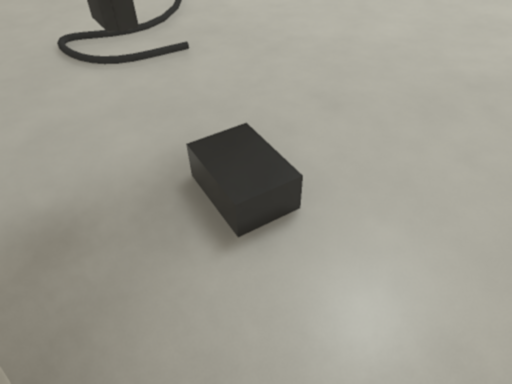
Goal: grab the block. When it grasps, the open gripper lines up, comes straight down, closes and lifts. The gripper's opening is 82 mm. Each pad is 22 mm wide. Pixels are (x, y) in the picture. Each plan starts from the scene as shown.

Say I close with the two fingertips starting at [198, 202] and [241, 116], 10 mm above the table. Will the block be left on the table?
Yes

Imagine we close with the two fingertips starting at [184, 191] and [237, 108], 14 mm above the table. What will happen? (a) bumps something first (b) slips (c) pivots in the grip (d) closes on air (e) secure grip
b

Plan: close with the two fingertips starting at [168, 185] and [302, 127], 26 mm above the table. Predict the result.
The fingers miss it, and close on air.

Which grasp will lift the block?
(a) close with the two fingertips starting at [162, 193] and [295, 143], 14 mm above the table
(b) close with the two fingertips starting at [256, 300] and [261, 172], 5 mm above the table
(a)

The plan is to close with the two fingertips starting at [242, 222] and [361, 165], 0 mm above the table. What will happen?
A finger hits the block on the way in.

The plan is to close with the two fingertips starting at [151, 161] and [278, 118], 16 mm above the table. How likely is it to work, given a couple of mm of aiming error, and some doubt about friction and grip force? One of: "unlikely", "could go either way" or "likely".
likely
